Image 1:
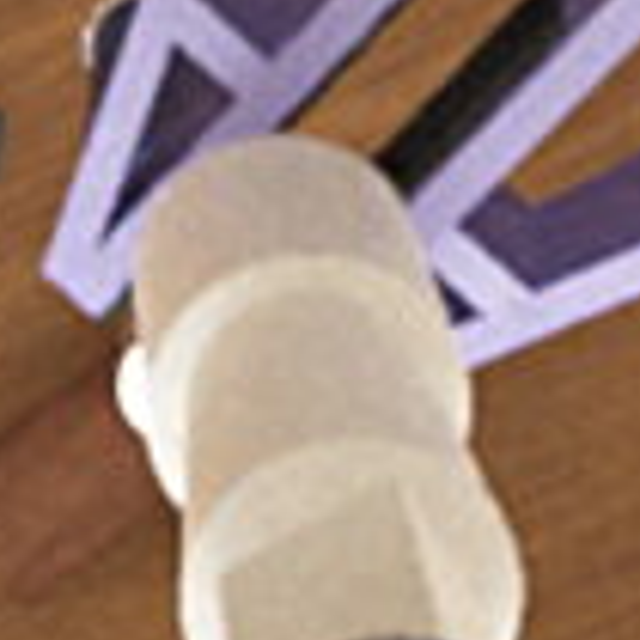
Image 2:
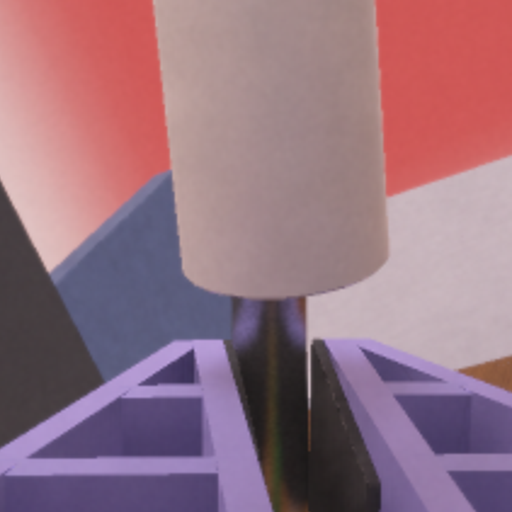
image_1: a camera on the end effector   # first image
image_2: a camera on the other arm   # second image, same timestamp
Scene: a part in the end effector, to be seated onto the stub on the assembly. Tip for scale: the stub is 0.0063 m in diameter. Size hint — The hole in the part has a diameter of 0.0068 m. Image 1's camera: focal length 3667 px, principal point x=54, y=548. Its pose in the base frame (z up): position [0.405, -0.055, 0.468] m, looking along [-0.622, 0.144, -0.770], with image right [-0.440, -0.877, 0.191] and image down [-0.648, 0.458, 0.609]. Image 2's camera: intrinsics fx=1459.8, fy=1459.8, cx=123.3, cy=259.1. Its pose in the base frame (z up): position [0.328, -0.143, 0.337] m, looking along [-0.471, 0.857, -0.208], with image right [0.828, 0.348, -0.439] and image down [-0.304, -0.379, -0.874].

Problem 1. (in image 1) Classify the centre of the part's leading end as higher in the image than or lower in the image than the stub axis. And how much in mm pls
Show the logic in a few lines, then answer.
Leading end at x=276, y=274, stub at x=179, y=385
Gap along the axis ≈ 2.2 mm
Pushed straight on, it lands at x=274, y=265
Its miss has a component of 120.3 px up in the image
Scale that way ≈ 17.72 px/mm
Offset = 120.3 / 17.72 = 6.8 mm
Final answer: Higher, 6.8 mm
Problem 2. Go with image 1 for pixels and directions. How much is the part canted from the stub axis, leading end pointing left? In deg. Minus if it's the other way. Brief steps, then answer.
Leading end at x=276, y=274
50 mm back along its center line: x=355, y=615
If it were straight, that would be at x=335, y=530
The difference has a component of 22.5 px right
At about 24.2 px/mm, that's 22.5 / 24.2 = 0.9 mm
Its tail end leans asin(0.9 / 50) = 1° that way, so its leading end points left
Final answer: 1
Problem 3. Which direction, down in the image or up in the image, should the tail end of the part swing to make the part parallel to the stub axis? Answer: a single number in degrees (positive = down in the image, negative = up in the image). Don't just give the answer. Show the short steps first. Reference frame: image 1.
Leading end at x=276, y=274
50 mm back along its center line: x=355, y=615
If it were straight, that would be at x=335, y=530
The difference has a component of 85.9 px down in the image
At about 23.15 px/mm, that's 85.9 / 23.15 = 3.7 mm
Its tail end leans asin(3.7 / 50) = 4° that way, so its leading end points up in the image
Final answer: -4
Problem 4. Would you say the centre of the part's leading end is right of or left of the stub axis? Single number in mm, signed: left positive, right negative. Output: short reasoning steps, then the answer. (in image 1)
Leading end at x=276, y=274, stub at x=179, y=385
Gap along the axis ≈ 2.2 mm
Pushed straight on, it lands at x=274, y=265
Its miss has a component of 93.1 px right
Scale that way ≈ 18.15 px/mm
Offset = 93.1 / 18.15 = 5.1 mm
Final answer: -5.1
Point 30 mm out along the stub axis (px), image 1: x=194, y=537
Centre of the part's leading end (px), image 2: x=285, y=261
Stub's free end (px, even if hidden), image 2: x=268, y=246
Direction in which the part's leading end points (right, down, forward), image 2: [0.12, 0.93, 0.34]
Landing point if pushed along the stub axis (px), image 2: x=285, y=287
